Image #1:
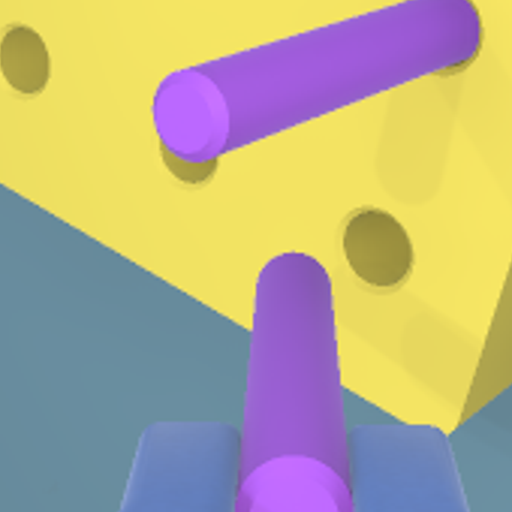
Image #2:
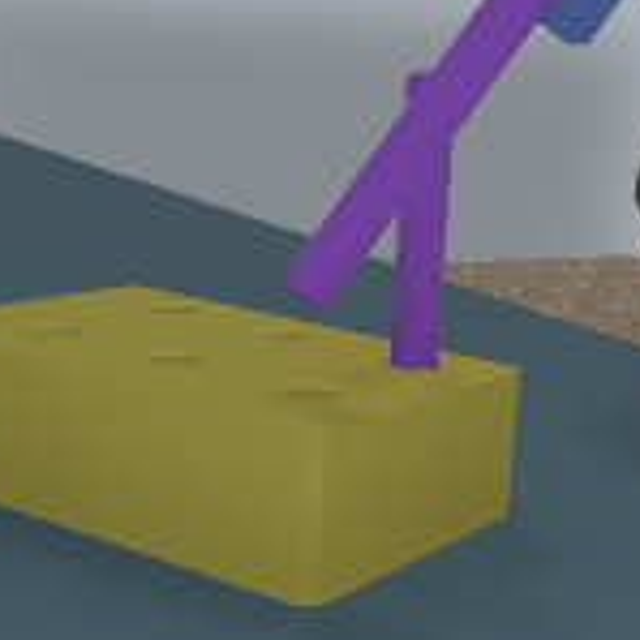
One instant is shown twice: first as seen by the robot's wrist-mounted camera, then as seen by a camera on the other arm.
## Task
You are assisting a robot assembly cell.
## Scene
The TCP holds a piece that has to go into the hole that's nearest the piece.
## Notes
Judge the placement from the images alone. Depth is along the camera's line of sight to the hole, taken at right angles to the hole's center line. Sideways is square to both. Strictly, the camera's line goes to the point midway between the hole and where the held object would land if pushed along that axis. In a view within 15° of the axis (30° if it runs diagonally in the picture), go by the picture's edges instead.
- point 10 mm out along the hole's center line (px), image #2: [313, 329]

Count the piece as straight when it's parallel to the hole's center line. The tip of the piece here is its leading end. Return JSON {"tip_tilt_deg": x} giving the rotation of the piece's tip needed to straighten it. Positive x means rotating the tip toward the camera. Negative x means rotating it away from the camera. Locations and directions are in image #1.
{"tip_tilt_deg": 31}
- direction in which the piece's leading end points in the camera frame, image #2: [-0.60, 0.77, 0.23]
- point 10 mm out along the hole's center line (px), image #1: [331, 274]

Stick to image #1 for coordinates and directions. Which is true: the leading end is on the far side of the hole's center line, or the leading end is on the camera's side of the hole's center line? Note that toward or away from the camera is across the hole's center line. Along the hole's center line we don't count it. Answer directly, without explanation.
far side

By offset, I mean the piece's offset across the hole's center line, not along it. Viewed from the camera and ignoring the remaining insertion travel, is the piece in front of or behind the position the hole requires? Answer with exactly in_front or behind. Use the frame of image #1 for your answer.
behind
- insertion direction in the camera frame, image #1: [0.57, -0.13, 0.81]
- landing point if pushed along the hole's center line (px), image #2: [299, 390]
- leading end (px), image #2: [303, 296]
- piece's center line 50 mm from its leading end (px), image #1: [294, 430]
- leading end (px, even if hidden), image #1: [293, 287]
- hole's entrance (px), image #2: [310, 391]
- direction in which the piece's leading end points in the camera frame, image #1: [0.05, -0.04, 1.00]
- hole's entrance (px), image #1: [373, 250]
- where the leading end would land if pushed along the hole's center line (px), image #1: [360, 250]
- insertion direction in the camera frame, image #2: [-0.07, 0.96, 0.25]

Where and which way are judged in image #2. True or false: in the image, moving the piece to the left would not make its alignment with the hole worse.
False

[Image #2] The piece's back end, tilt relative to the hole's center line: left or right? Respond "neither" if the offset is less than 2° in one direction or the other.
right

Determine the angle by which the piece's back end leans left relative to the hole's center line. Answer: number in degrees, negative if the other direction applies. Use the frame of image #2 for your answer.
-32
